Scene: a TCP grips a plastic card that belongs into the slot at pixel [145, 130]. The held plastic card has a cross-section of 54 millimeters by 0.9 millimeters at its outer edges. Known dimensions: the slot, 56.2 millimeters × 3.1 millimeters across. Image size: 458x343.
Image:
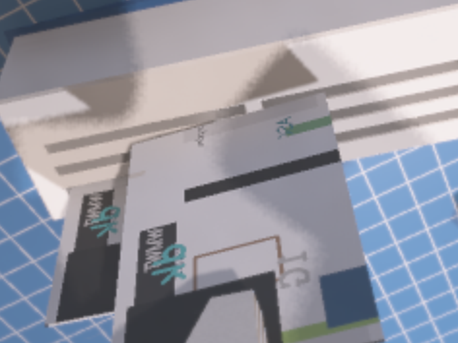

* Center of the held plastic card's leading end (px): (227, 119)
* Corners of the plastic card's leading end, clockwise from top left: (136, 143), (319, 93), (320, 95), (138, 145)
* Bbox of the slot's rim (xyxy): [43, 104, 246, 155]
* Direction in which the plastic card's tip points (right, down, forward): [-0.10, -0.67, 0.74]
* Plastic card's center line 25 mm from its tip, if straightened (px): (230, 176)
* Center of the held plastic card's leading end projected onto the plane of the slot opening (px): (227, 112)
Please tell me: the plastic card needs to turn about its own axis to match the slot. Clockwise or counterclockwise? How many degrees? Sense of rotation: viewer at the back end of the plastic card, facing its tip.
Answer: Clockwise, 4°
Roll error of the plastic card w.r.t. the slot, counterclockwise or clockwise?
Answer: Counterclockwise
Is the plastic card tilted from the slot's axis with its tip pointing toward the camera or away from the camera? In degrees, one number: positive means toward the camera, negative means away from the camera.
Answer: 0
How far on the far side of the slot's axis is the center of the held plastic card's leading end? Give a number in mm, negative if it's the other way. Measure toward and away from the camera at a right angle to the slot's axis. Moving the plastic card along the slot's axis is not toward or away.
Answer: -6.8
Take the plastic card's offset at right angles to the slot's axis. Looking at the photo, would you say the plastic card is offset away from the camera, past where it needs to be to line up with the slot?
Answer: No
